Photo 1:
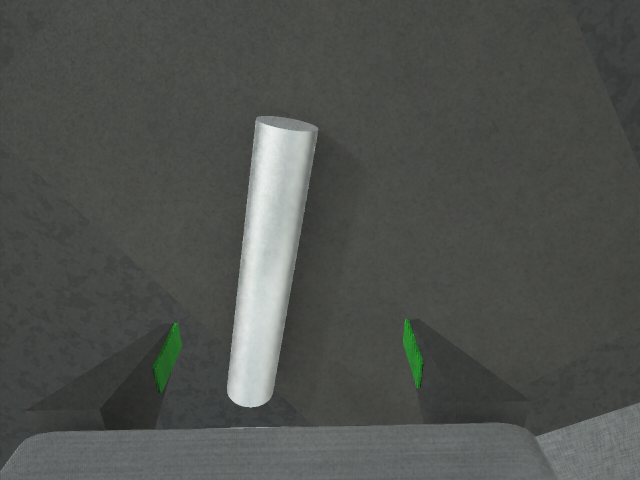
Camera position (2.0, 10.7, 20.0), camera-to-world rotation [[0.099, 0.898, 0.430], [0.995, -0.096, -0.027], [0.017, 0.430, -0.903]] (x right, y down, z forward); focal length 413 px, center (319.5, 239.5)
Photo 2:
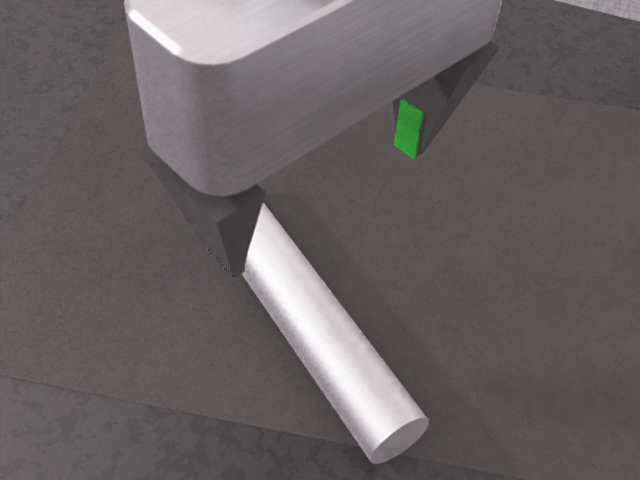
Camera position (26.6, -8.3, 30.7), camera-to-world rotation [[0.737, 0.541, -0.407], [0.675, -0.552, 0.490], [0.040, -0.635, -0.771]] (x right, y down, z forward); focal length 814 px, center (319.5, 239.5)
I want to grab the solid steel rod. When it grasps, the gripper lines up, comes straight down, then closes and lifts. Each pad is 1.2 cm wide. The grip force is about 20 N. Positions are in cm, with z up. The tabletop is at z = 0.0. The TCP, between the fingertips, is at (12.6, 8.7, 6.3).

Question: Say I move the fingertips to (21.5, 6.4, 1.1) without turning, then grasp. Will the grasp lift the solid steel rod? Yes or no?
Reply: No

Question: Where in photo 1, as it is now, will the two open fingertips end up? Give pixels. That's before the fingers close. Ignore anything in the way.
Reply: (202, 399) and (351, 396)

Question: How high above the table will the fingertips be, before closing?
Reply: 1.1 cm
